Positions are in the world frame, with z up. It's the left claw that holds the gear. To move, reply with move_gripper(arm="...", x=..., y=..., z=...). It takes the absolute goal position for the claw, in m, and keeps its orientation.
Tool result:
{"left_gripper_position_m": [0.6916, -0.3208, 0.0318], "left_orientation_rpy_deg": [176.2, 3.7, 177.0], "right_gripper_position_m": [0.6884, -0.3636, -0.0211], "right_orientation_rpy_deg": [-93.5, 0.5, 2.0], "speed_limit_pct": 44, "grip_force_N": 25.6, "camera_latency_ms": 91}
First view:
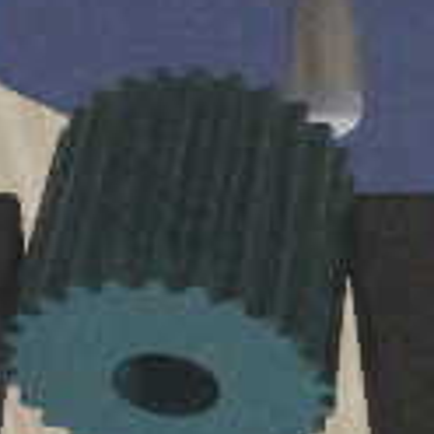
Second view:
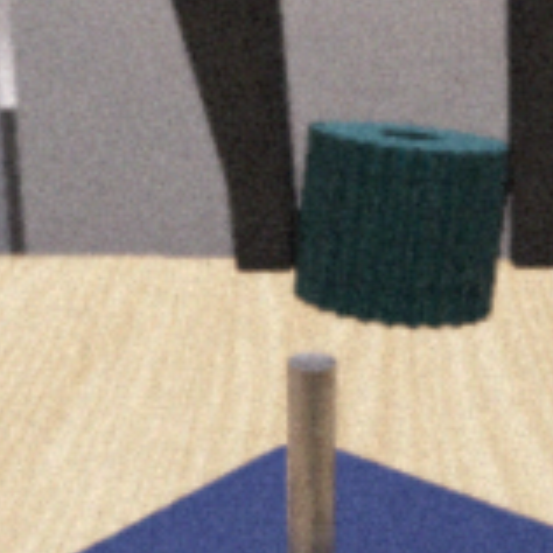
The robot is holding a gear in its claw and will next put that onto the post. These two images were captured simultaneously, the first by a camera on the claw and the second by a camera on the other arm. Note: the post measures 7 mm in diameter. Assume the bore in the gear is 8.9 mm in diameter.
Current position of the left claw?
[0.6916, -0.3208, 0.0318]
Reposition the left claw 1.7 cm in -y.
move_gripper(arm="left", x=0.6916, y=-0.3378, z=0.0318)
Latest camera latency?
91 ms
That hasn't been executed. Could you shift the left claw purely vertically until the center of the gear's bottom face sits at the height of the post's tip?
move_gripper(arm="left", x=0.6916, y=-0.3208, z=0.0228)
